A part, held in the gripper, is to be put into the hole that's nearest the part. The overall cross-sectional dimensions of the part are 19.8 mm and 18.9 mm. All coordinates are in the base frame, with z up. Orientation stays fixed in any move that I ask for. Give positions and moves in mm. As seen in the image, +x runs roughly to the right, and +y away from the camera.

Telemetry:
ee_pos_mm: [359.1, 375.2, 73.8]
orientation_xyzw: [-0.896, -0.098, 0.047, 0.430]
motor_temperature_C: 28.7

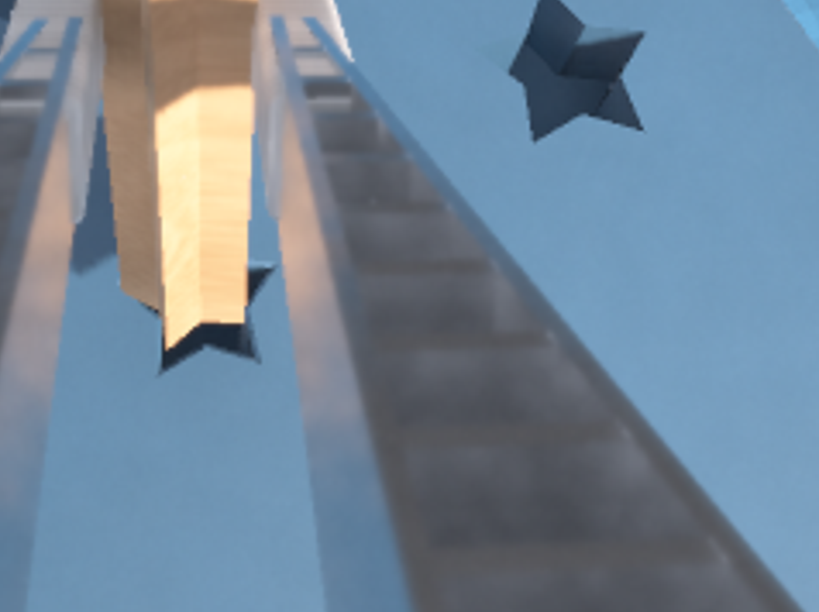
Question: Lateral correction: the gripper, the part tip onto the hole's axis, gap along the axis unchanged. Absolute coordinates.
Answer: [360.7, 378.1, 73.8]

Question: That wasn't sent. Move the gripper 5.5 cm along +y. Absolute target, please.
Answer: [359.1, 430.2, 73.8]

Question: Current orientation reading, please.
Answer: [-0.896, -0.098, 0.047, 0.430]
